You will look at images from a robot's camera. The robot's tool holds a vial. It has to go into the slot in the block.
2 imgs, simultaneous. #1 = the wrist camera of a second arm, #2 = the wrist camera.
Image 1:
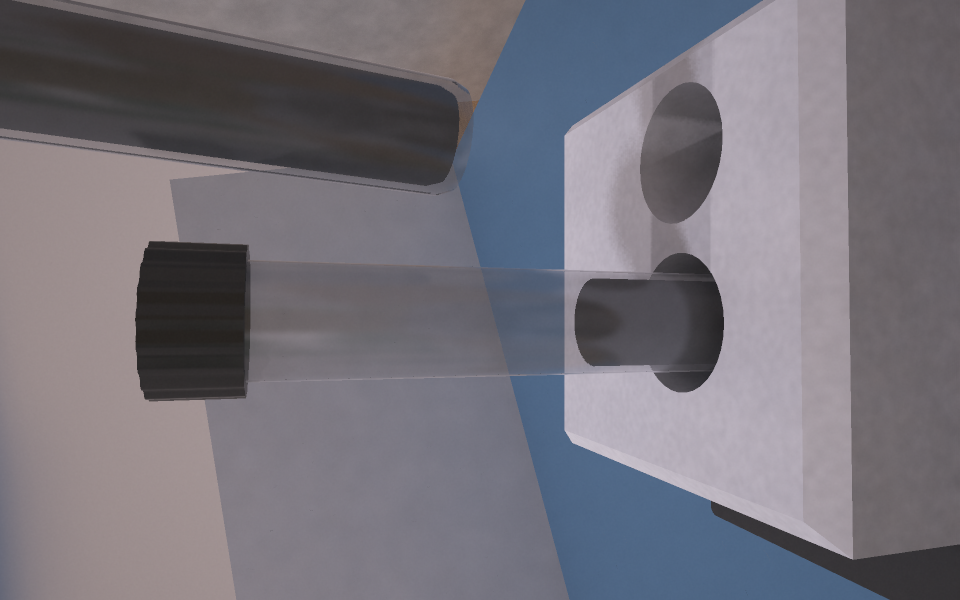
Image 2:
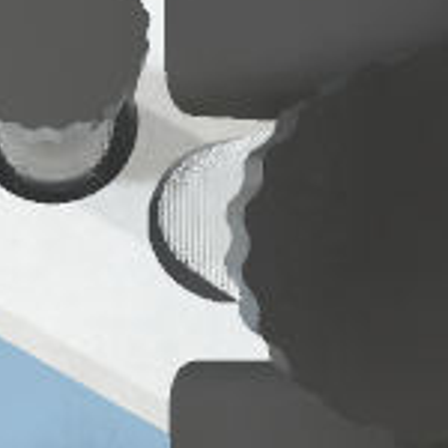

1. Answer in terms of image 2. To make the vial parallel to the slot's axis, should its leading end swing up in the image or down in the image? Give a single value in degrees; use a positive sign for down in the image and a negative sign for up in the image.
+5

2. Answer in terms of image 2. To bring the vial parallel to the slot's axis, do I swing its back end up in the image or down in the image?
up

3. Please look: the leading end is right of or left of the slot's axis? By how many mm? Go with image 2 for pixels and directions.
left, 1.7 mm

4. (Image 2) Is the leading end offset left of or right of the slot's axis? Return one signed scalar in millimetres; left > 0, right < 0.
+1.7

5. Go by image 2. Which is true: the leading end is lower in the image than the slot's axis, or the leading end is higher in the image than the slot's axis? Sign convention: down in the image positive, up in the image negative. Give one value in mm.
+0.8

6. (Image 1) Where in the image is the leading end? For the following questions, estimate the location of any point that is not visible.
(454, 140)

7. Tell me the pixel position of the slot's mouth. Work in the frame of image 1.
(677, 154)

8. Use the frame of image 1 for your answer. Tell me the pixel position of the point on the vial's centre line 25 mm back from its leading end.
(39, 71)

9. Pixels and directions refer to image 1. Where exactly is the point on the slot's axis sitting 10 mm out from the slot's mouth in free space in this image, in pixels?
(568, 143)

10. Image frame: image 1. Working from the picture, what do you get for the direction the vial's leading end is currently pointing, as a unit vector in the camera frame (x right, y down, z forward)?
[0.92, 0.06, 0.38]

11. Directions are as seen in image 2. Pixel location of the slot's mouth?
(234, 221)

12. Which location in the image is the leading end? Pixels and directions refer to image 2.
(230, 212)

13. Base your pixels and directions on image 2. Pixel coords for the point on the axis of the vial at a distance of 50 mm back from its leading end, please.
(345, 229)

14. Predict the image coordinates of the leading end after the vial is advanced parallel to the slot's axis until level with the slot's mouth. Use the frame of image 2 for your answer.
(208, 233)

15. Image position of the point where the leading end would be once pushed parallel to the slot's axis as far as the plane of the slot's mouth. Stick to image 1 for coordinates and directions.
(689, 162)
